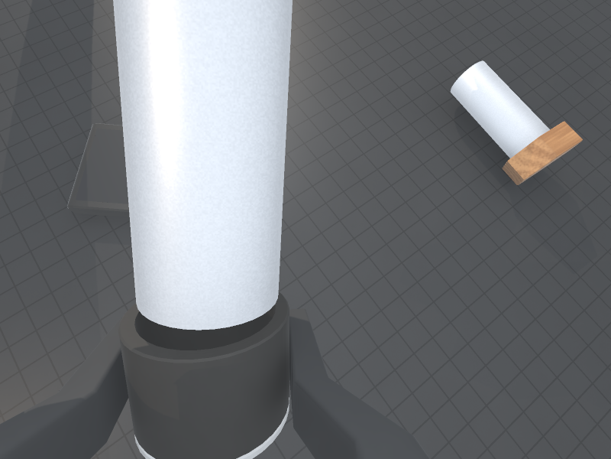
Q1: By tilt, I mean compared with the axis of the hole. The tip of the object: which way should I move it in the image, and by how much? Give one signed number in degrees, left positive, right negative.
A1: -3°
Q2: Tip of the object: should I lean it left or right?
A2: Right.
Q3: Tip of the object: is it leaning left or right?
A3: Left.
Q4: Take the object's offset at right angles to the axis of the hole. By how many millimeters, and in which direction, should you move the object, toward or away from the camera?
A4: 2 mm away from the camera
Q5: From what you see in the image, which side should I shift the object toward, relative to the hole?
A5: The left
